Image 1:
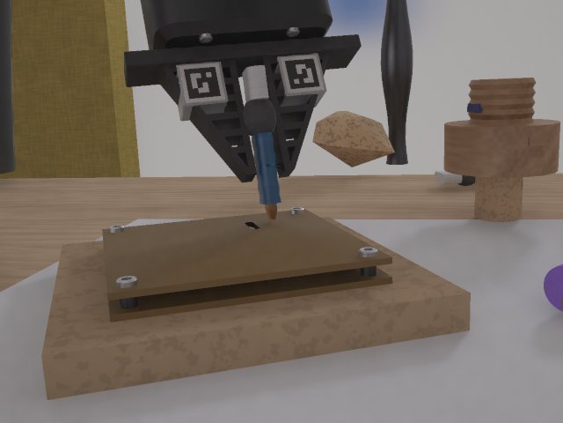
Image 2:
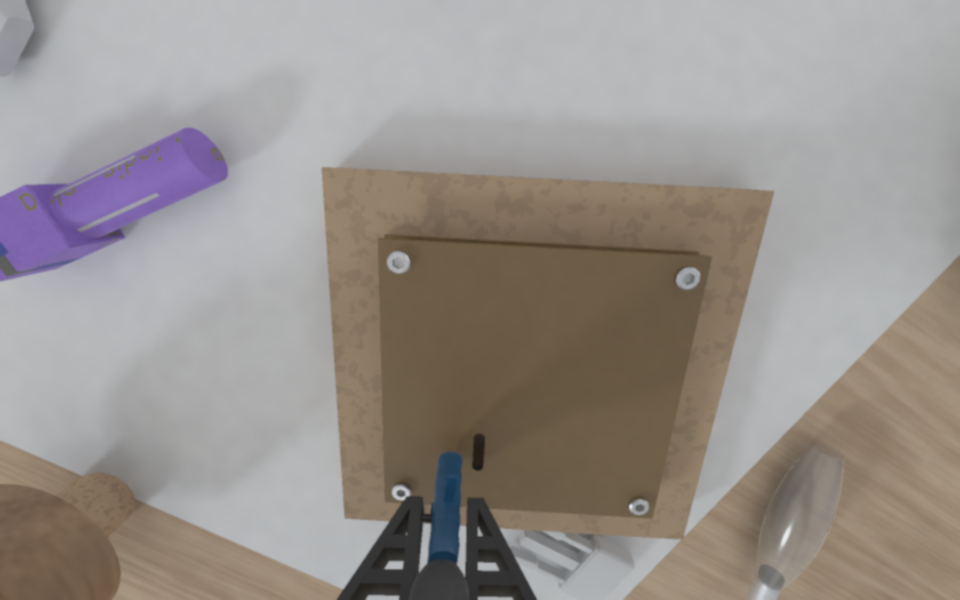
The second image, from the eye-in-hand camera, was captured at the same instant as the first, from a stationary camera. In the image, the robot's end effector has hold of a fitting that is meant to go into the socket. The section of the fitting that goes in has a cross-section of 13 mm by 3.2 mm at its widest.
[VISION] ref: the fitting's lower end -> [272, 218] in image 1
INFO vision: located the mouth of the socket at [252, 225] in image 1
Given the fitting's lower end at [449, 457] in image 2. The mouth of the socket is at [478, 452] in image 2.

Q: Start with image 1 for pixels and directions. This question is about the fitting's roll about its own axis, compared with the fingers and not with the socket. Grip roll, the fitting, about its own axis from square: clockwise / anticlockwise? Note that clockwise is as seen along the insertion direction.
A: Clockwise
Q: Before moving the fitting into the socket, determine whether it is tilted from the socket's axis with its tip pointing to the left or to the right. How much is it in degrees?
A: Right, 5 degrees
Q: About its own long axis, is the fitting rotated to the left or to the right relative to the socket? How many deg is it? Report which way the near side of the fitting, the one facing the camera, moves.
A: Left, 5 degrees
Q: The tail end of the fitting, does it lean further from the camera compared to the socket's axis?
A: Yes
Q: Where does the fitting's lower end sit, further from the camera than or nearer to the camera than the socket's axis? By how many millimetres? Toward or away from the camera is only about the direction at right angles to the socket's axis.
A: Further, 3.0 mm
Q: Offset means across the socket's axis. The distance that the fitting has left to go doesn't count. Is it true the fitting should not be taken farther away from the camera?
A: Yes
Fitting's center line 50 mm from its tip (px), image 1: [255, 89]
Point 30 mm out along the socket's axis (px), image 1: [247, 147]
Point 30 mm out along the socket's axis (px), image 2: [474, 540]
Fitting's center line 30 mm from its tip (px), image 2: [442, 561]
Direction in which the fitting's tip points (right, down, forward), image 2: [-0.01, -0.44, 0.90]
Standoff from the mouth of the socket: 1.6 mm
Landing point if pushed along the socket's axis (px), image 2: [450, 453]
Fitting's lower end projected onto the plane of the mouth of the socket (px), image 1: [272, 222]
